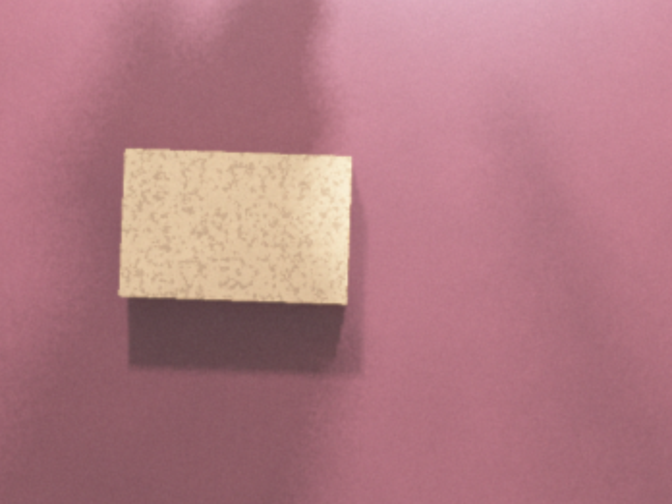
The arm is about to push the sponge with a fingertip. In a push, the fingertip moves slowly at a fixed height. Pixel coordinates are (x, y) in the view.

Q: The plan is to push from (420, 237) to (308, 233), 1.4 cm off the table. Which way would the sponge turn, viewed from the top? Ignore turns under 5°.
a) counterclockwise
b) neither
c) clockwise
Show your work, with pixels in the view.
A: In the view, it goes mostly left.
The center of mass is at (237, 227).
The push's line passes through the center of mass.
Pushing left, through the center of mass, slides it with almost no turn.
Answer: b
